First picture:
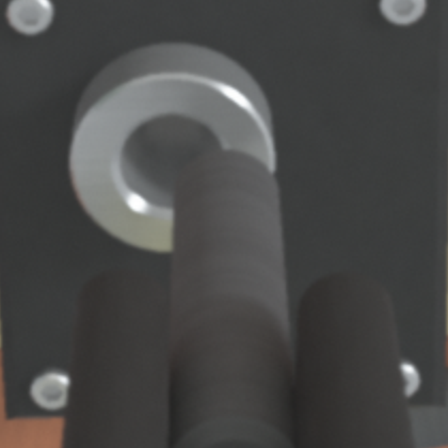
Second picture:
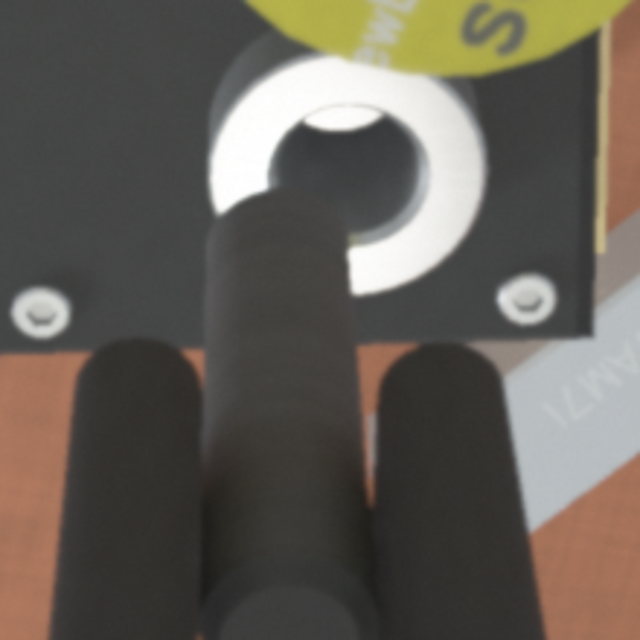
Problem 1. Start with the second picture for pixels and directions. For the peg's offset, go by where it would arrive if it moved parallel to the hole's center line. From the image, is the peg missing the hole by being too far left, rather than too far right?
Yes
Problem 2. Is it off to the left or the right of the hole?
left
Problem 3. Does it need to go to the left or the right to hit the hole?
right
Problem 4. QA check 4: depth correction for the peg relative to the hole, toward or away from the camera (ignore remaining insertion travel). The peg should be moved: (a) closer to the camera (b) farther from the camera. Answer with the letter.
a
